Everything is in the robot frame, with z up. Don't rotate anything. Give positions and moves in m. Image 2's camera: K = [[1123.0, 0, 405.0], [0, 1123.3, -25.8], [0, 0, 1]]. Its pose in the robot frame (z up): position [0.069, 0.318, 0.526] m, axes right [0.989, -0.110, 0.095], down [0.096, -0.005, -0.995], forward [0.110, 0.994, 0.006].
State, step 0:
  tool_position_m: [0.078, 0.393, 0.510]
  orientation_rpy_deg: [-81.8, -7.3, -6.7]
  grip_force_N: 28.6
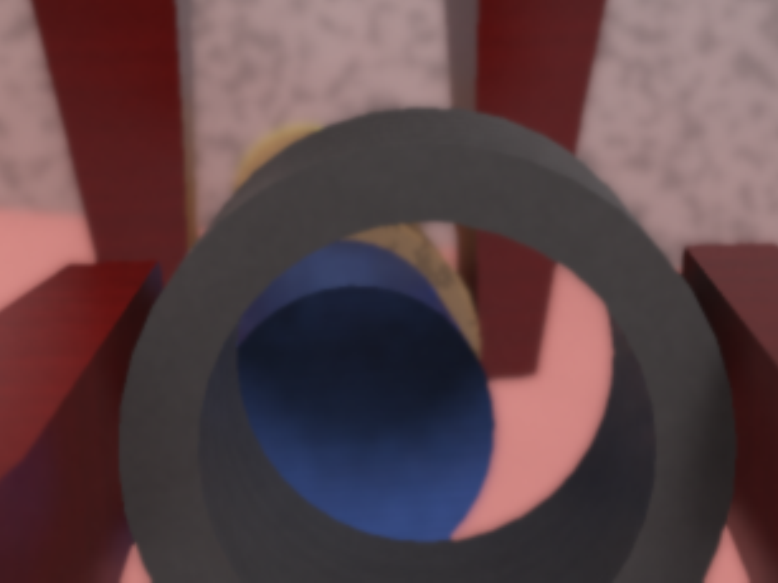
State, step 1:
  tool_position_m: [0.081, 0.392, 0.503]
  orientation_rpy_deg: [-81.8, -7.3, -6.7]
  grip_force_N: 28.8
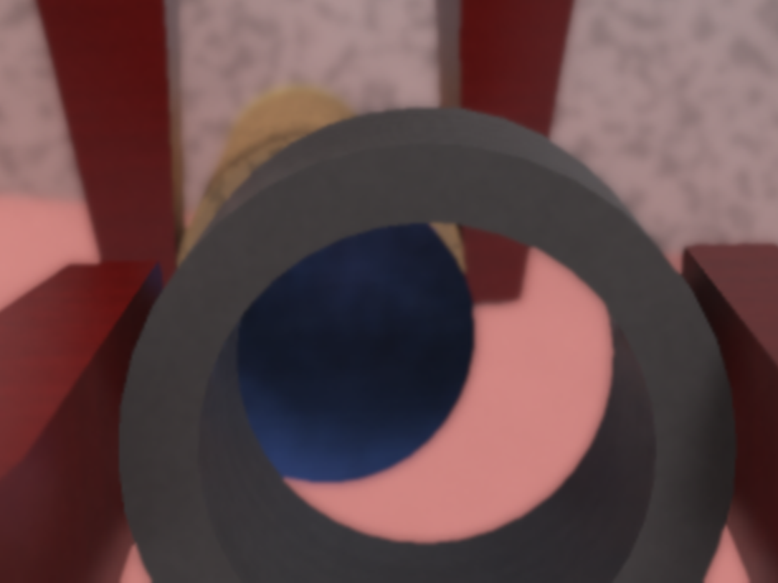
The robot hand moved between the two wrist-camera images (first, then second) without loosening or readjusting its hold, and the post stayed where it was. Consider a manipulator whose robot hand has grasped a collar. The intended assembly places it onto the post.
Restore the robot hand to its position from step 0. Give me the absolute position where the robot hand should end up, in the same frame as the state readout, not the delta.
[0.078, 0.393, 0.510]

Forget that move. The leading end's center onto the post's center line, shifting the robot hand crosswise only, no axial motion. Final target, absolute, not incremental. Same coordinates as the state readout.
[0.076, 0.392, 0.501]
